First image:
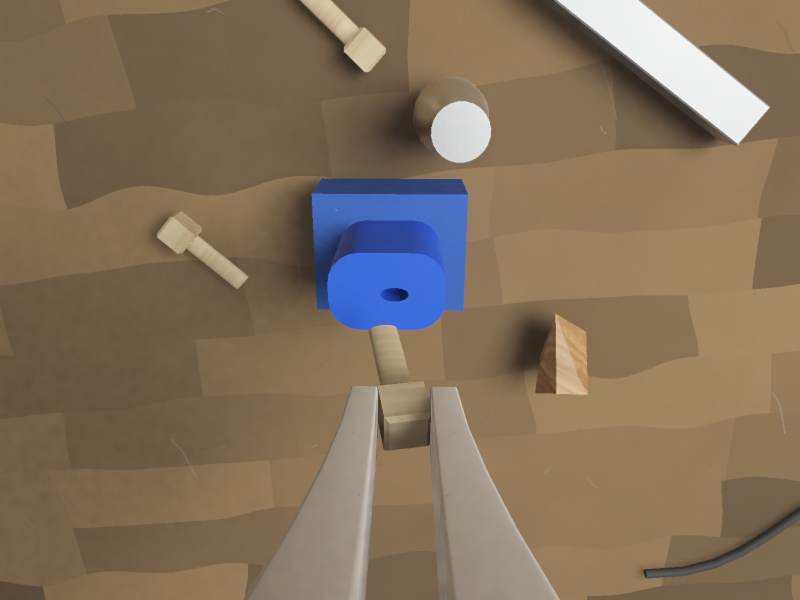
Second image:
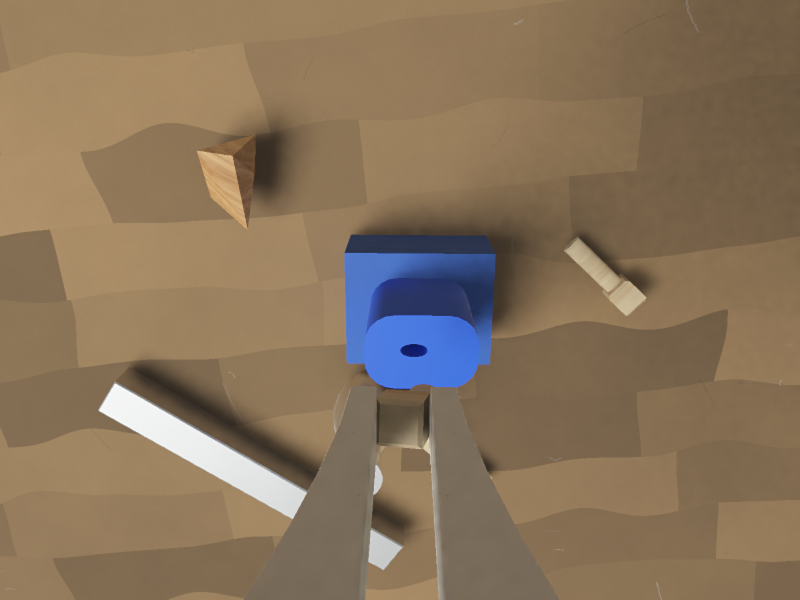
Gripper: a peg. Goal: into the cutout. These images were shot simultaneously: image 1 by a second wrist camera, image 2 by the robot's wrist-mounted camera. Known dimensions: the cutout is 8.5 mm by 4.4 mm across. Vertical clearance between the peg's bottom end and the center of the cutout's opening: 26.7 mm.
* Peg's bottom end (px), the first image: [382, 330]
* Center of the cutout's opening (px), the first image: [394, 294]
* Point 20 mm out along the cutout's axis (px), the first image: [393, 320]
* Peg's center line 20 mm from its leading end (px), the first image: [395, 382]
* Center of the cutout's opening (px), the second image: [413, 350]
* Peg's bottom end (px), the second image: [424, 390]
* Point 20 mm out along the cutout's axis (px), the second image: [414, 378]
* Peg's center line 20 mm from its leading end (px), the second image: [411, 407]
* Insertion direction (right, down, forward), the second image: [0.01, -0.32, 0.95]
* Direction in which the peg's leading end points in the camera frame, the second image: [0.19, -0.06, 0.98]
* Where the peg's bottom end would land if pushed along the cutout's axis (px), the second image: [422, 351]
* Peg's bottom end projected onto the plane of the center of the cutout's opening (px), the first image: [385, 294]
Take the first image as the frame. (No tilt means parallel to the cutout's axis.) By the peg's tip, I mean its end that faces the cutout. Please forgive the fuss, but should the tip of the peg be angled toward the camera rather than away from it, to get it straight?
No
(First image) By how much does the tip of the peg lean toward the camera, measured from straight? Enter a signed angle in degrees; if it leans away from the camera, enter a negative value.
14°
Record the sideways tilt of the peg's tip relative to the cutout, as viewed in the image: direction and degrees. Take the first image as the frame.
Left, 11°
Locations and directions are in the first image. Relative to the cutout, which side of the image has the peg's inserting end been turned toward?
Left
